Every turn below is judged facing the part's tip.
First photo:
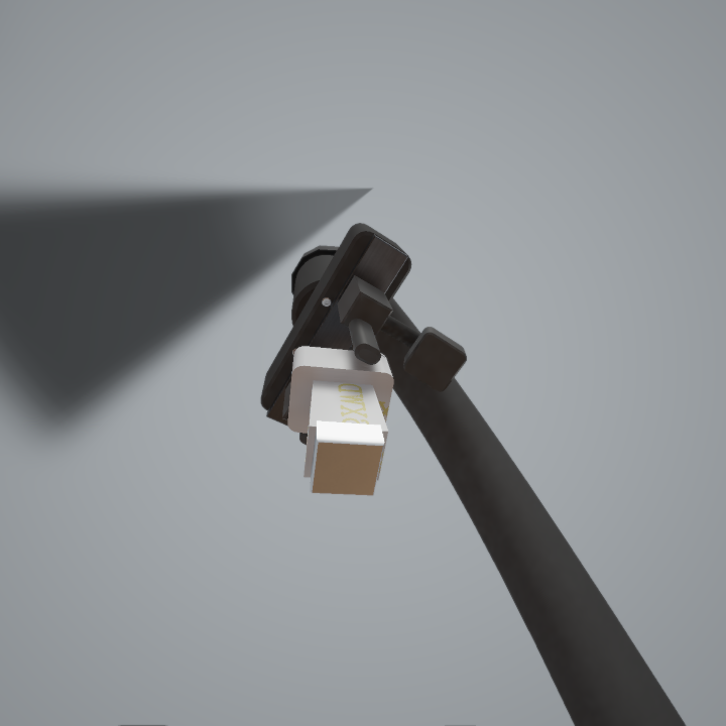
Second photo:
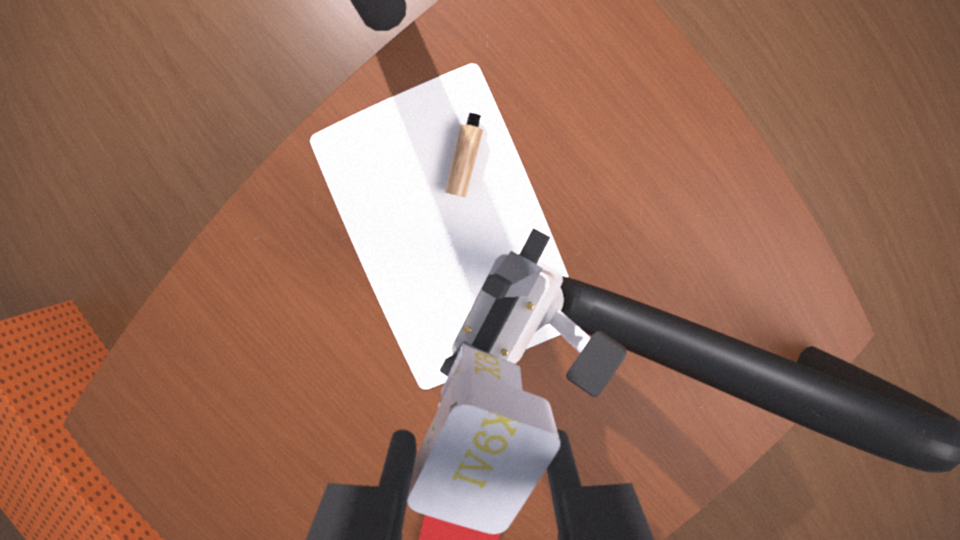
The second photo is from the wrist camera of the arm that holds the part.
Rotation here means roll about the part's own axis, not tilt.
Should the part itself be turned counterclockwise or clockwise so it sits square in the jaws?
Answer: Clockwise
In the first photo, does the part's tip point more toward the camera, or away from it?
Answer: Toward
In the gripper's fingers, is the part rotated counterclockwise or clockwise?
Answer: Counterclockwise
